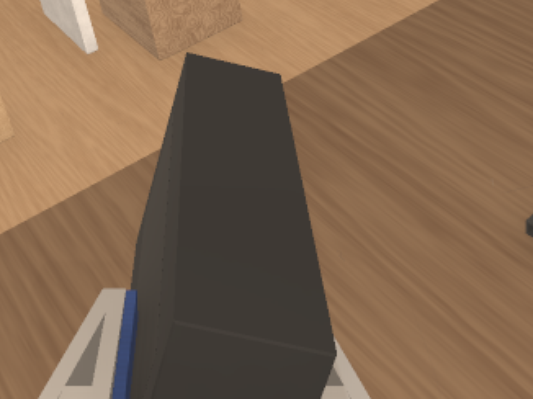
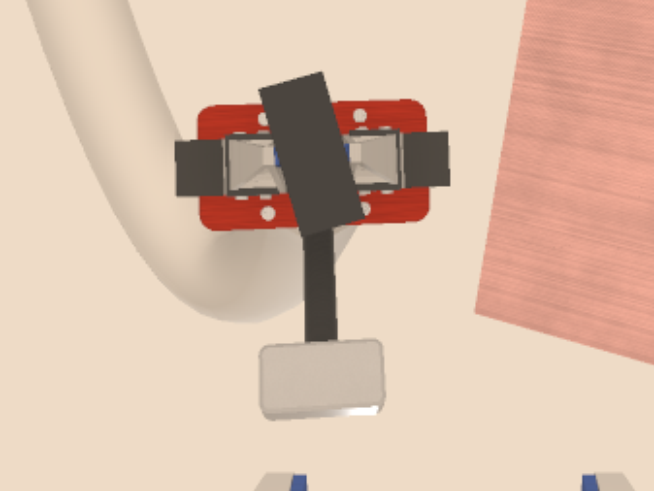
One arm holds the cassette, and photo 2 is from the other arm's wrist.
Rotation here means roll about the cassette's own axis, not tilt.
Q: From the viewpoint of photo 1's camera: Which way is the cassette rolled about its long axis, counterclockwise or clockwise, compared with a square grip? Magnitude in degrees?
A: 14 degrees clockwise
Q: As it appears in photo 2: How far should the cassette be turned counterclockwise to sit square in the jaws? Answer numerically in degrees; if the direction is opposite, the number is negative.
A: -14
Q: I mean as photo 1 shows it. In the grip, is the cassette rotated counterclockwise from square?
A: no
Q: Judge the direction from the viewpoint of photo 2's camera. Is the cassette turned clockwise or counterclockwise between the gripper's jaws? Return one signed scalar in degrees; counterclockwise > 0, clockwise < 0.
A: 14
